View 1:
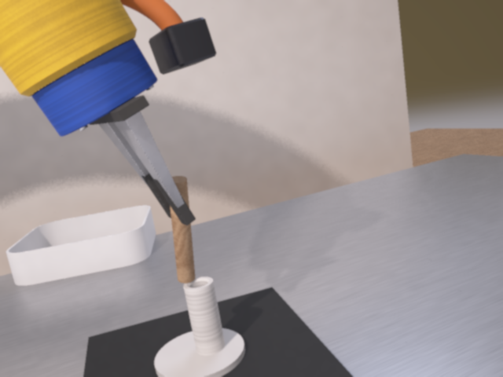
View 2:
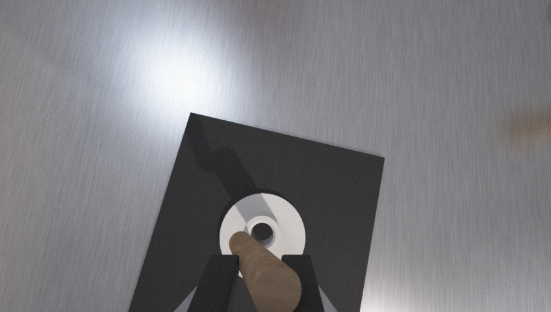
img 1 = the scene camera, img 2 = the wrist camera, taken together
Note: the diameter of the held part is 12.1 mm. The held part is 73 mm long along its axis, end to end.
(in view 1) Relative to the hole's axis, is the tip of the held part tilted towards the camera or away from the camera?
Away
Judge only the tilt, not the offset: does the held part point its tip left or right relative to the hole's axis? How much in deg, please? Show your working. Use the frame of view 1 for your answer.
Tip at [186, 278]
50 mm back along its center line: [180, 212]
If it were straight, that would be at [172, 207]
The difference has a component of 6.9 px right
At about 1.56 px/mm, that's 6.9 / 1.56 = 4.4 mm
Its tail end leans asin(4.4 / 50) = 5° that way, so its tip points left
Answer: Left, 5°
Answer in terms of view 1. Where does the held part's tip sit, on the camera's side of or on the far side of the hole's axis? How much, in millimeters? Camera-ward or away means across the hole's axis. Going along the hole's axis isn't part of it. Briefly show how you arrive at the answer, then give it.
Tip at [186, 278], hole at [198, 282]
Gap along the axis ≈ 1.6 mm
Pushed straight in, it lands at [186, 280]
Its miss has a component of 5.0 px away from the camera
Scale that way ≈ 0.54 px/mm
Offset = 5.0 / 0.54 = 9.3 mm
Answer: Far side, 9.3 mm
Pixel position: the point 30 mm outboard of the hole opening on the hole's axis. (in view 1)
[189, 240]
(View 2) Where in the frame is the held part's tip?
[240, 243]
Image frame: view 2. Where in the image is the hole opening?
[261, 234]
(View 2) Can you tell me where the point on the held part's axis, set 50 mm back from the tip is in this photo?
[259, 267]
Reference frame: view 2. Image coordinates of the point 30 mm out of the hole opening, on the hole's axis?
[258, 245]
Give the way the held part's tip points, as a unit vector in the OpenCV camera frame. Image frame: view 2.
[-0.26, 0.18, 0.95]
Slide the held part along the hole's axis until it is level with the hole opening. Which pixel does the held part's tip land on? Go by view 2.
[240, 242]
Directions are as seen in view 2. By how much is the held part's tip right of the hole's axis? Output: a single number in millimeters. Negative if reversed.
-10.9
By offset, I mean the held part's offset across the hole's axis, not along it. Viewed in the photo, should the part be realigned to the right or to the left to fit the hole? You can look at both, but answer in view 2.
Right
